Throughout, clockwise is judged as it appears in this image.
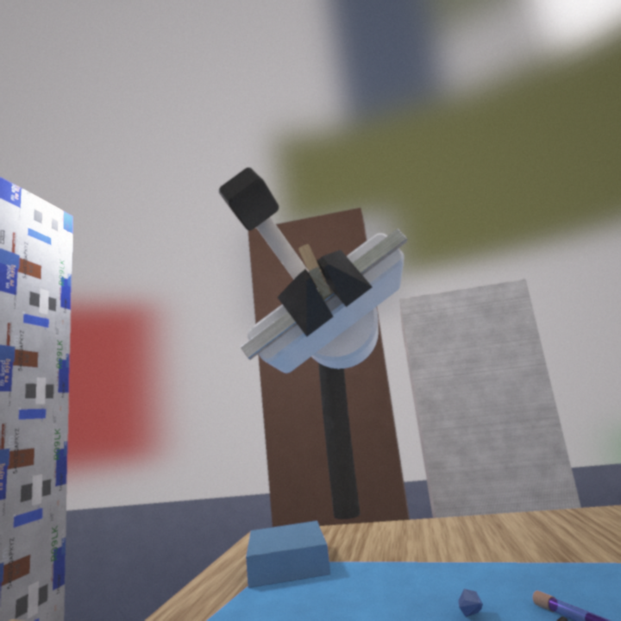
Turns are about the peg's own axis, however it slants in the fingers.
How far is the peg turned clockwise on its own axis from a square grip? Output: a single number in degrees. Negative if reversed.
14
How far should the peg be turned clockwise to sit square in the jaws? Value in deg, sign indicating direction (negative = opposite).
-14
